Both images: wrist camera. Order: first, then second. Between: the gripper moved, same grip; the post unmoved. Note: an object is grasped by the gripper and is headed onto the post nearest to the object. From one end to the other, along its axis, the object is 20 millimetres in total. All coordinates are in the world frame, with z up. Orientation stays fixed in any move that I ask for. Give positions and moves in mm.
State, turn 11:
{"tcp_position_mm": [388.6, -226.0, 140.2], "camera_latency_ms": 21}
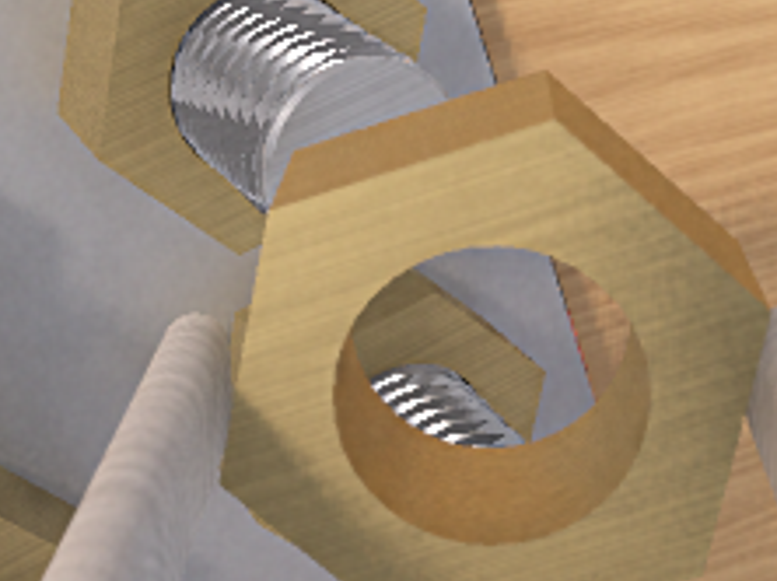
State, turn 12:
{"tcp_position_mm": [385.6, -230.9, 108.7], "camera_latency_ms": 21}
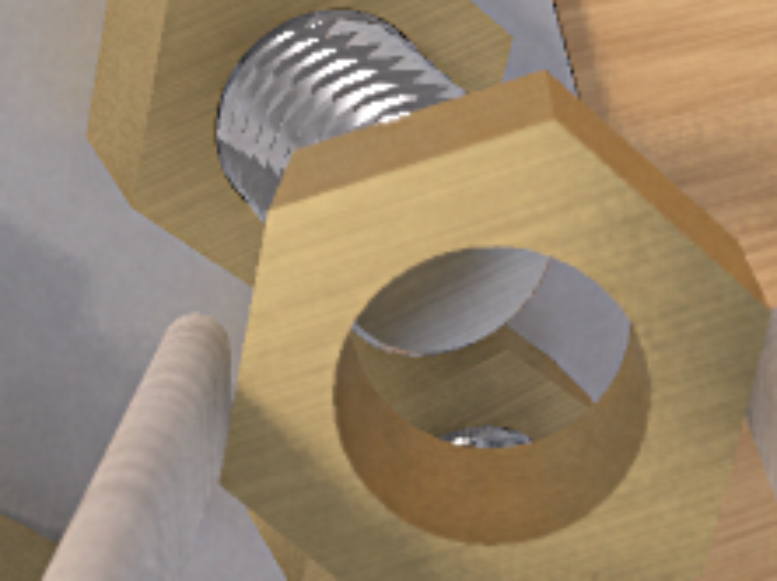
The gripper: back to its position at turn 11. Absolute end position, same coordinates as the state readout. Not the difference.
[388.6, -226.0, 140.2]
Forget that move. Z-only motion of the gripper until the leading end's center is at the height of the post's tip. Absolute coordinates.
[385.6, -230.9, 97.3]
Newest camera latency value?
21 ms
